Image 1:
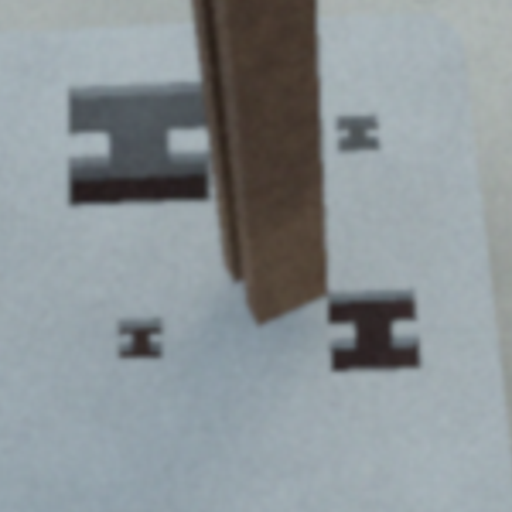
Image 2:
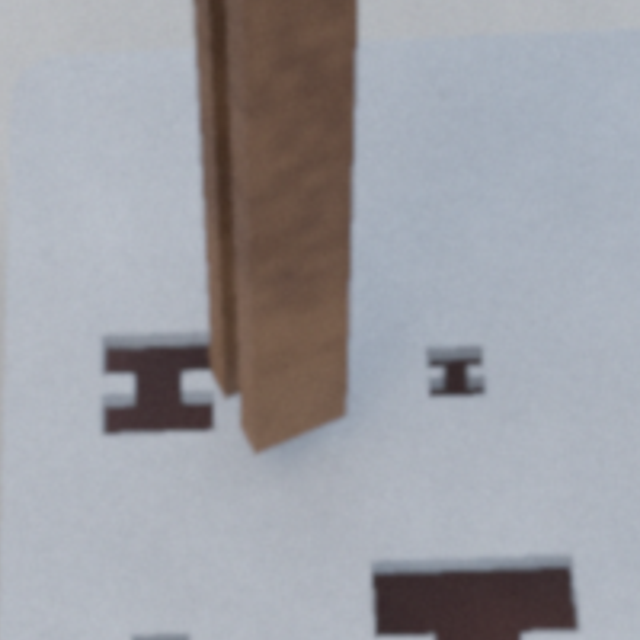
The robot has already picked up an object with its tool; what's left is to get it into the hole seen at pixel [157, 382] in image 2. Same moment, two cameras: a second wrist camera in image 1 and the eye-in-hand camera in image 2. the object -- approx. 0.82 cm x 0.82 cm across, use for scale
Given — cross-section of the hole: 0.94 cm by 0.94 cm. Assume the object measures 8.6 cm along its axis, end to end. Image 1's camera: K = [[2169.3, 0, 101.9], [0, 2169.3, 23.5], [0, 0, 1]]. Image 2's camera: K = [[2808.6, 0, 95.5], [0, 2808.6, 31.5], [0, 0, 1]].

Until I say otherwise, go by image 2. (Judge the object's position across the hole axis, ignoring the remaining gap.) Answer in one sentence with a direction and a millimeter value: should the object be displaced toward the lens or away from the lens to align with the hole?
It should be displaced 4.6 mm away from the lens.

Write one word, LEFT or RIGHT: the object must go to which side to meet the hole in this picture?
LEFT

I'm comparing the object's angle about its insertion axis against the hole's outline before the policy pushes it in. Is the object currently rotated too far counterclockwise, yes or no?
Yes.

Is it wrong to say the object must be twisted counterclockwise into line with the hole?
Yes
